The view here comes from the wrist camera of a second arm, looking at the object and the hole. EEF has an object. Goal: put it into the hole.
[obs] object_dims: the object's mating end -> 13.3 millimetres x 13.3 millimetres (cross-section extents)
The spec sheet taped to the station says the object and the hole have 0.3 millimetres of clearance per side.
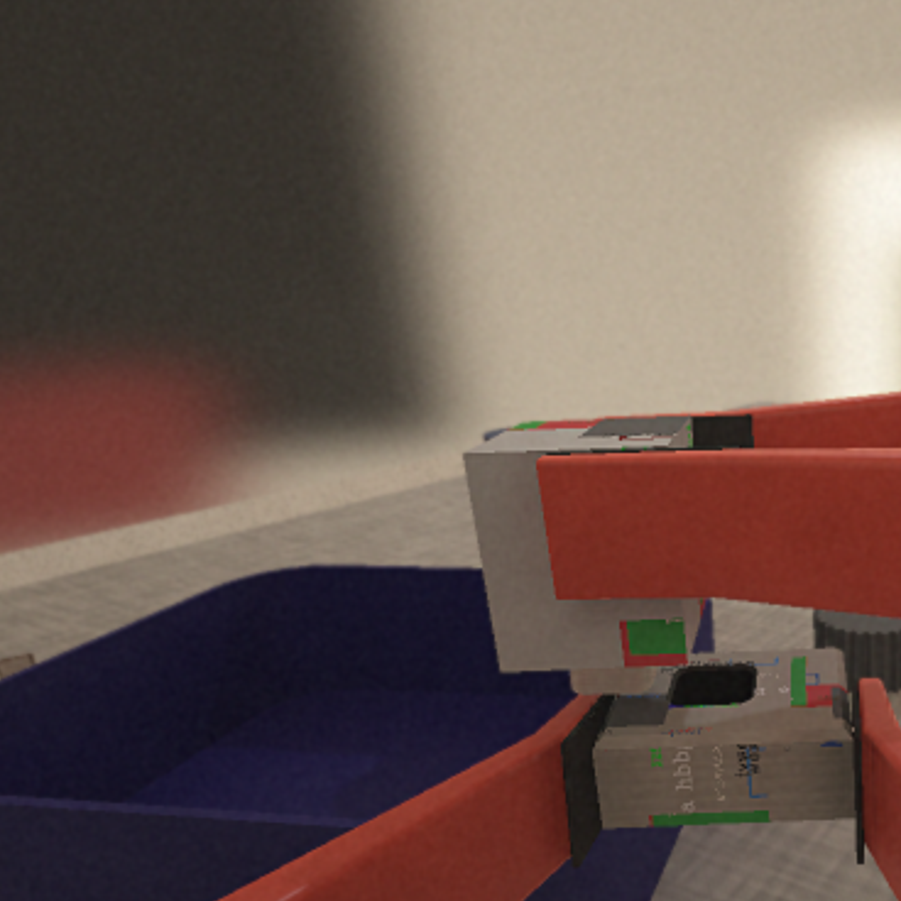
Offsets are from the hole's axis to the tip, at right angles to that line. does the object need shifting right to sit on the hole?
yes

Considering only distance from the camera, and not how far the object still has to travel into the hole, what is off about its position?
It is too close to the camera
